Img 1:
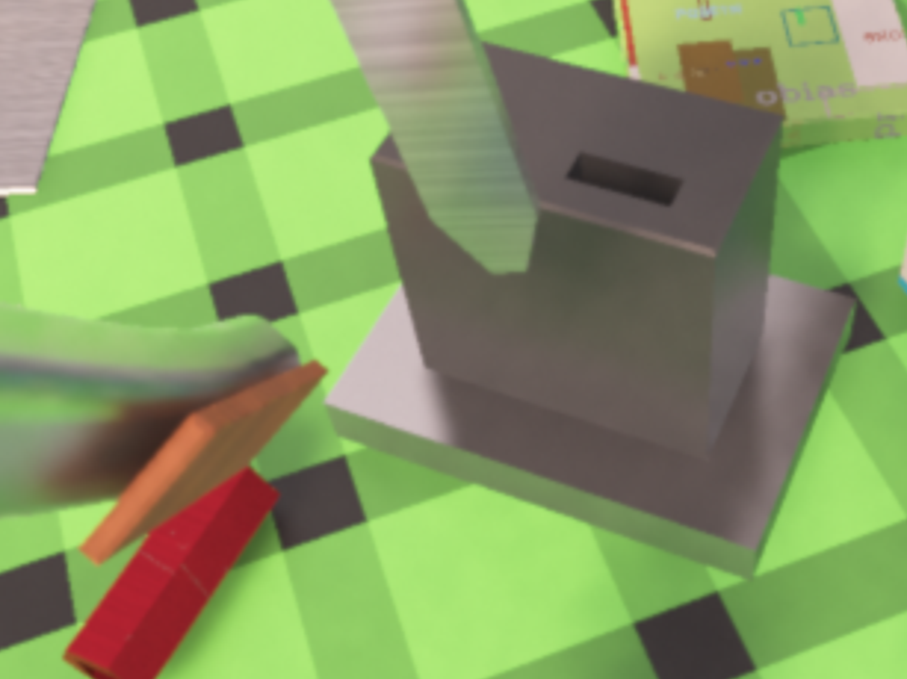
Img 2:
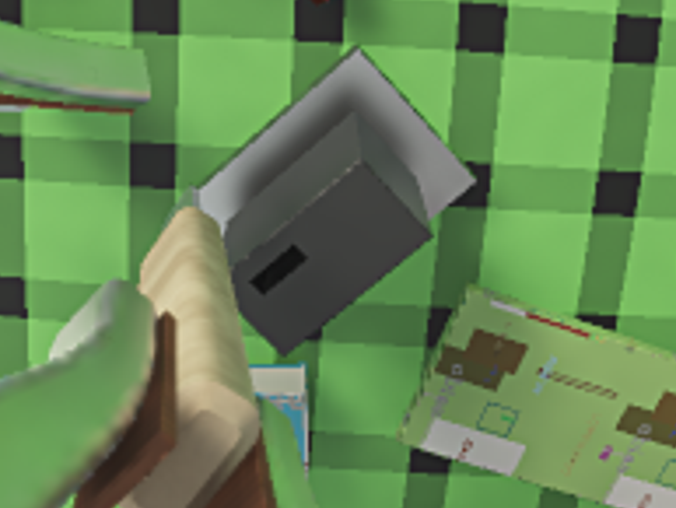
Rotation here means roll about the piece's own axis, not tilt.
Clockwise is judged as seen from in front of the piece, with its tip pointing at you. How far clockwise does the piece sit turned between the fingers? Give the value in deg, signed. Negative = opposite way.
7
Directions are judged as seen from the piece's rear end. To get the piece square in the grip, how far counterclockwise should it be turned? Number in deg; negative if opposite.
-7
